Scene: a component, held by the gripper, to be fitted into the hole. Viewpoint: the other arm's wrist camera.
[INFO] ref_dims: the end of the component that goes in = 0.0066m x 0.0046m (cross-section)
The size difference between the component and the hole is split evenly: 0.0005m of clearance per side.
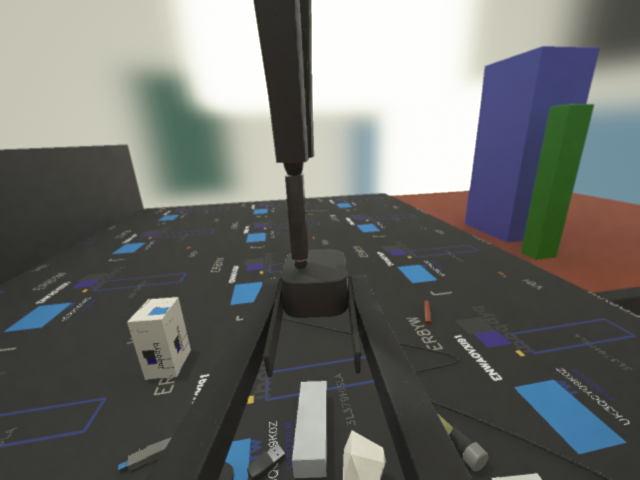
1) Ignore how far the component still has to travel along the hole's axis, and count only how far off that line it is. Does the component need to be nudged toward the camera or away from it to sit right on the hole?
Away from it
